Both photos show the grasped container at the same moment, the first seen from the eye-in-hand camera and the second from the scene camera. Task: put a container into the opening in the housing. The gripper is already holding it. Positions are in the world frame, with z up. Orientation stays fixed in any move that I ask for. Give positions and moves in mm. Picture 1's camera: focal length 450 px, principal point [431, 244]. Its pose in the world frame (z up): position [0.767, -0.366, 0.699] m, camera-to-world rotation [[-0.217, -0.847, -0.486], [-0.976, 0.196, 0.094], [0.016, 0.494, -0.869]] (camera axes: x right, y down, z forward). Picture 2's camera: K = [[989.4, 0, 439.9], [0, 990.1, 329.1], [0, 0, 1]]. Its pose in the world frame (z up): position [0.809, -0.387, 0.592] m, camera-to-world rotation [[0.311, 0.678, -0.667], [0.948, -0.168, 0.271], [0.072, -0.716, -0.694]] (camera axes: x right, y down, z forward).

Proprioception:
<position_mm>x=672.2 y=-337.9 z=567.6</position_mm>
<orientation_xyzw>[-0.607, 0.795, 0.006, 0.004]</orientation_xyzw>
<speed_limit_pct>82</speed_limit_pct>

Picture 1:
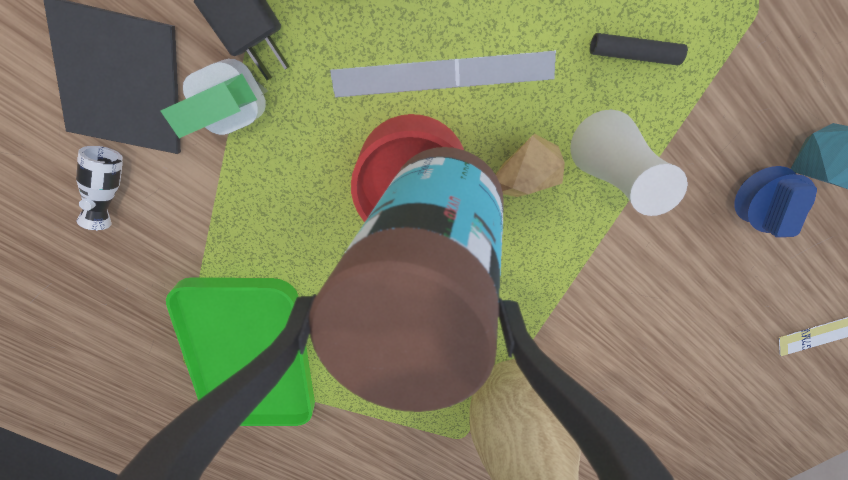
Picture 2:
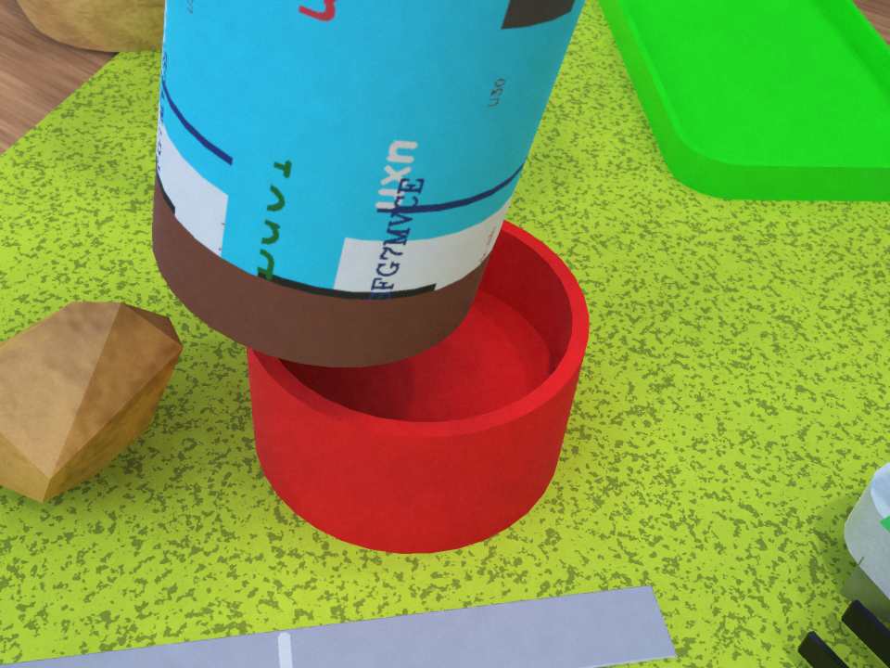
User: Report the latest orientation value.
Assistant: [-0.607, 0.795, 0.006, 0.004]
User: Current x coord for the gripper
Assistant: 672.2
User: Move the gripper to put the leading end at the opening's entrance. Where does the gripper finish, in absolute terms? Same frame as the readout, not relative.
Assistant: x=677.5 y=-318.5 z=555.1
